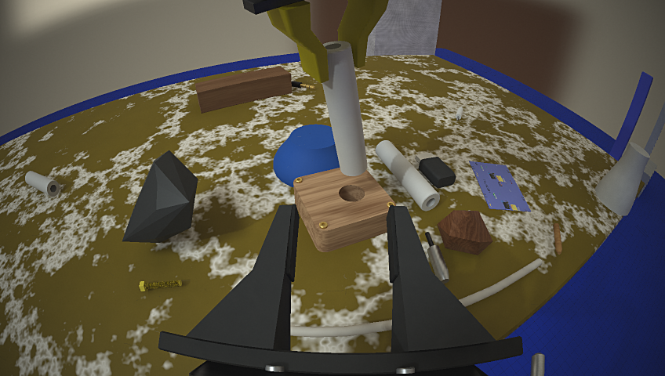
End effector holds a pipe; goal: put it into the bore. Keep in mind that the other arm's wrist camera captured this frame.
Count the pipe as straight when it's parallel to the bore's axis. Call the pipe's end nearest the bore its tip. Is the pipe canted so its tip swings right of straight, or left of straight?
Right

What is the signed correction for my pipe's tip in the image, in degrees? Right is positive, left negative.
-10°

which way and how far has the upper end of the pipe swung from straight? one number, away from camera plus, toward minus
-8°
